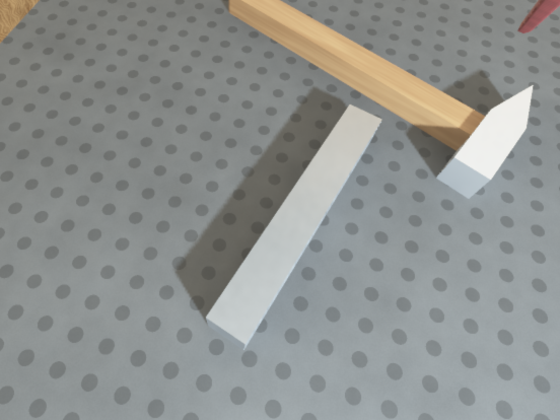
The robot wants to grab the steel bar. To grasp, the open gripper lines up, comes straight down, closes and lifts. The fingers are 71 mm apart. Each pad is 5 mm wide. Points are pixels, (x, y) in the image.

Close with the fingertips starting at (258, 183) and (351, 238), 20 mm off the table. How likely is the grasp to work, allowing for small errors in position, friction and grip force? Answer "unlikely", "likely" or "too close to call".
likely
